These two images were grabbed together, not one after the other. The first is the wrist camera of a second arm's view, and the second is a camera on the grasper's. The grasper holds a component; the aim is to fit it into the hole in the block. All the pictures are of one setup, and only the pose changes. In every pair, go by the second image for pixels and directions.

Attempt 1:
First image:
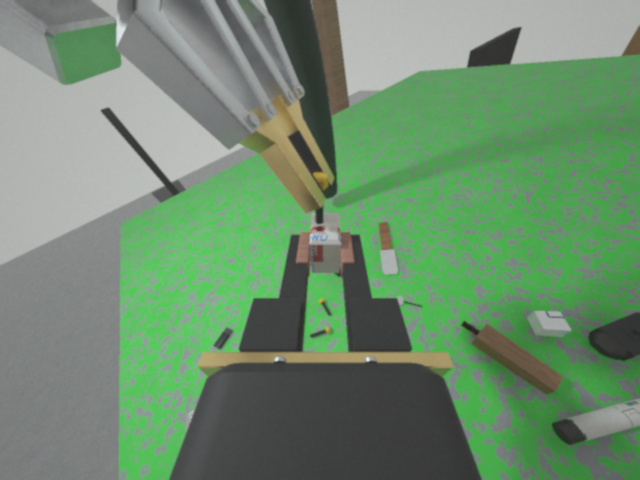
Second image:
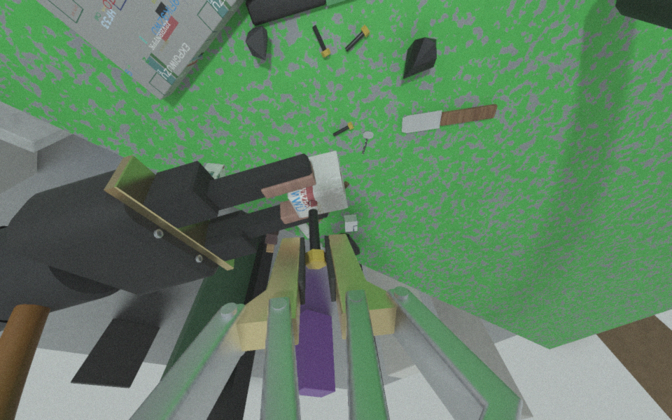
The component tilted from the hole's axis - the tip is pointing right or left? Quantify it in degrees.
0°
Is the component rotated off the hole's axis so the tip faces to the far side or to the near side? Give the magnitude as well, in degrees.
0°
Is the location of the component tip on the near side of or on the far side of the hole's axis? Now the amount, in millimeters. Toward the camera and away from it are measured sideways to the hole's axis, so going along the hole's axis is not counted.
0.0 mm
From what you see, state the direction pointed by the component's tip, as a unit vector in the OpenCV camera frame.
[-0.11, -0.78, 0.62]

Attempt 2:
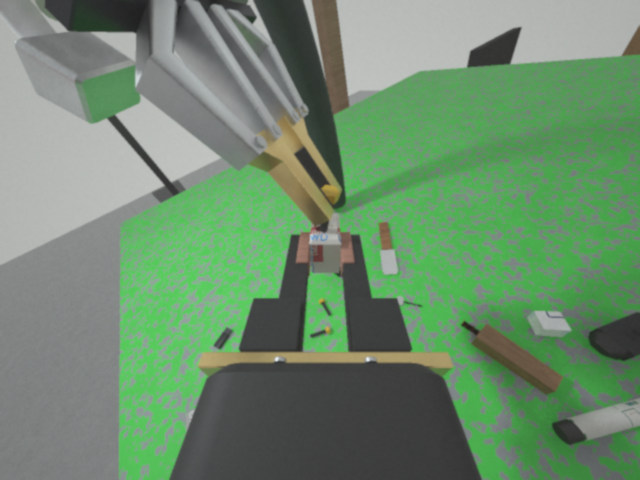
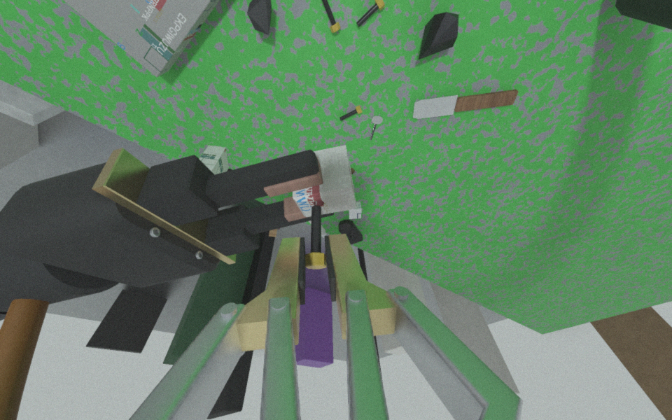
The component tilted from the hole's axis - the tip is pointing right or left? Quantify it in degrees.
right, 3°
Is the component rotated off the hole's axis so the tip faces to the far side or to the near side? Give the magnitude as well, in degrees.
near side, 8°
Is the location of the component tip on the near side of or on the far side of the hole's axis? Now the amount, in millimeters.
far side, 2.9 mm
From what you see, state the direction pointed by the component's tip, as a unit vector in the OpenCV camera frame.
[-0.03, -0.90, 0.44]
